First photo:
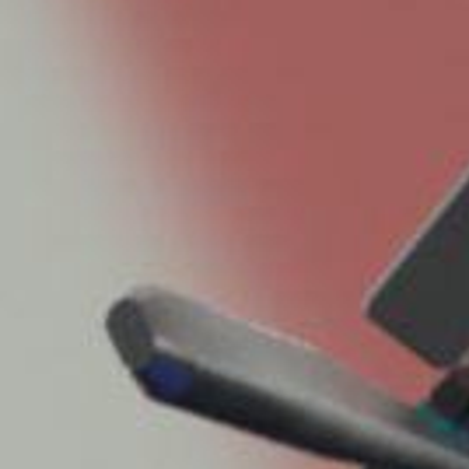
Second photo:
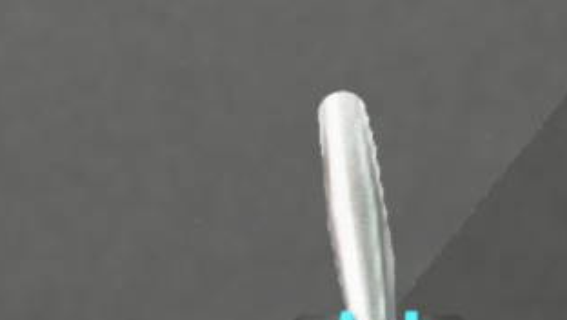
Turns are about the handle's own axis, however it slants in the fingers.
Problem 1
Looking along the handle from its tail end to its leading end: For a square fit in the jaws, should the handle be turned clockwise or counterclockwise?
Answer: Clockwise
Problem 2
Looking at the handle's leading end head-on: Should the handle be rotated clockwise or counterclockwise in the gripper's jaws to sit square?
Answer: Counterclockwise
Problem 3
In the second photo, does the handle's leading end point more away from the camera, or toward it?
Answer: Away
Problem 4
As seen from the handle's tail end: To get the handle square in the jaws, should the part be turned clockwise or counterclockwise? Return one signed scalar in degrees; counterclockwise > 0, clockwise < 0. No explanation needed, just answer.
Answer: -12
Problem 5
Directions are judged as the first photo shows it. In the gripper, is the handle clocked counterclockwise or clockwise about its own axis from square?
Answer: Clockwise
